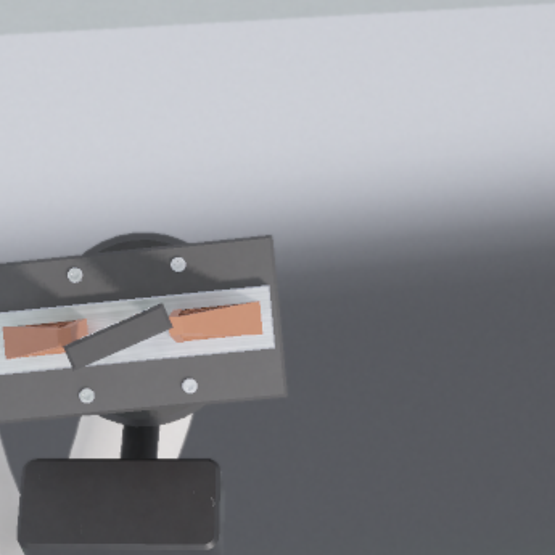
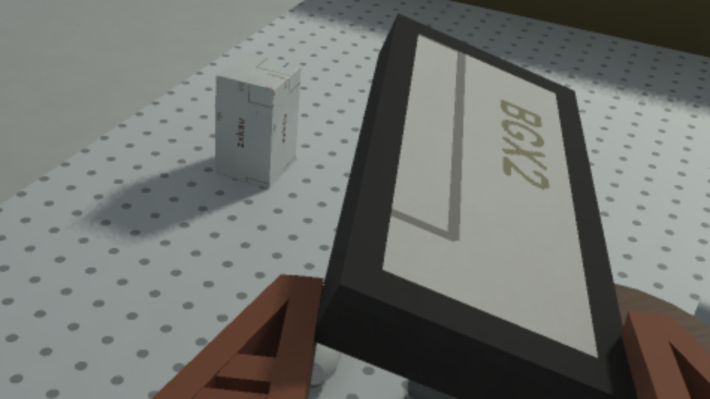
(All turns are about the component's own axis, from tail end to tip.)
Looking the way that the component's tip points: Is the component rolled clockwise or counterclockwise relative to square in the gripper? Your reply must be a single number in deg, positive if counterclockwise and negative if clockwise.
-18
